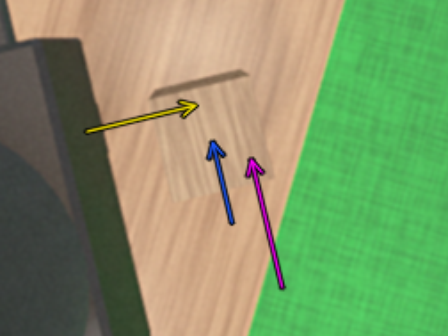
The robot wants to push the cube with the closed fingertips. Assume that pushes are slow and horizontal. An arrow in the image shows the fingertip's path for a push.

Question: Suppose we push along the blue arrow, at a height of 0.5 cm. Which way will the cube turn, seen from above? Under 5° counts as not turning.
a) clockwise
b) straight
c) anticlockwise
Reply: b
